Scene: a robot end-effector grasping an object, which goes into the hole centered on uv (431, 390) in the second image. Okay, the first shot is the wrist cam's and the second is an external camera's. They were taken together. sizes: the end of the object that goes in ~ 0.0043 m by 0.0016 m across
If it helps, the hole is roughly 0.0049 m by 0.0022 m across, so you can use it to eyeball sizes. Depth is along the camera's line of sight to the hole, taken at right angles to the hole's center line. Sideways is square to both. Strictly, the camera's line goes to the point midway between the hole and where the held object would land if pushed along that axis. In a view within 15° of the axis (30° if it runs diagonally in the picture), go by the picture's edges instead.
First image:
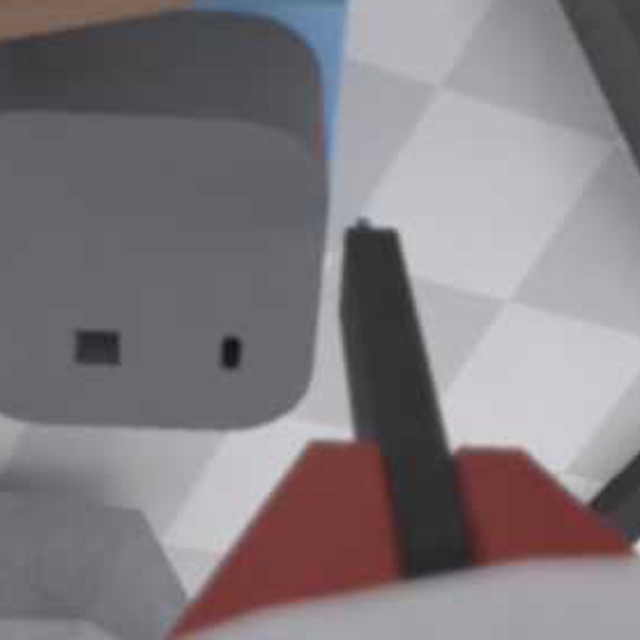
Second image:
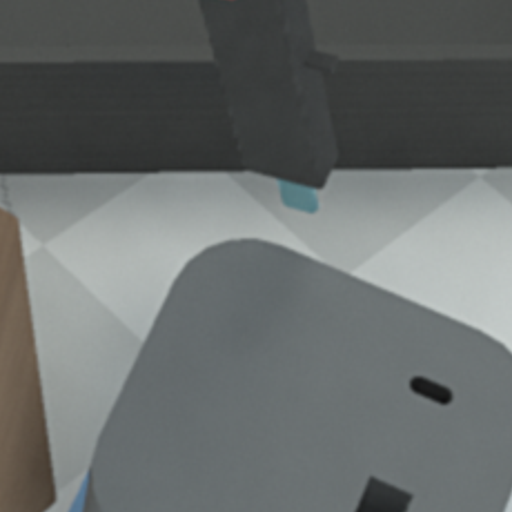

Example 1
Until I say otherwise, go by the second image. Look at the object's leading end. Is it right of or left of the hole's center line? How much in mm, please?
Left, 20.8 mm
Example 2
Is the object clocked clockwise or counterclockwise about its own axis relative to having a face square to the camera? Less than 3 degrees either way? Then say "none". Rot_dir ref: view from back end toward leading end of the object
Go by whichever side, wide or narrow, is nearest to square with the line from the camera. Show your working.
Across its leading end, its midline runs from (282, 199) to (319, 209)
Square to the camera, that would run from (281, 209) to (320, 200)
So it's rolled about 33° clockwise
Final answer: Clockwise
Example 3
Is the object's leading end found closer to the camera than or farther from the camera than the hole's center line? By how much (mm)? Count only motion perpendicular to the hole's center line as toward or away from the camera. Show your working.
The second image: leading end at (300, 204), hole at (431, 390)
The first image: leading end at (361, 236), hole at (230, 353)
Let g be the gap along the axis, d the offset away from the second image's camera, and s the offset to the right in the second image
s ≈ -20.8 mm
In the second image it looks 10.8 mm out along the axis: 0.41 g + 0.91 d + 0.1 s = 10.8
In the first image it looks -11.4 mm out along the axis: 0.69 g + 0.02 d + 0.73 s = -11.4
Solving: g = 5.1 mm, d = 11.8 mm
Final answer: Farther, 11.8 mm
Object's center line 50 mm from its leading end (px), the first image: (414, 535)
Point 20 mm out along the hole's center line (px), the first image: (226, 500)
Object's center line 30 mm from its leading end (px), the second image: (262, 44)
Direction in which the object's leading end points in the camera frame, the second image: [0.25, 0.52, 0.81]
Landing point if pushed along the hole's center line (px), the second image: (294, 224)
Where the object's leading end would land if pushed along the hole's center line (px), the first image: (359, 204)
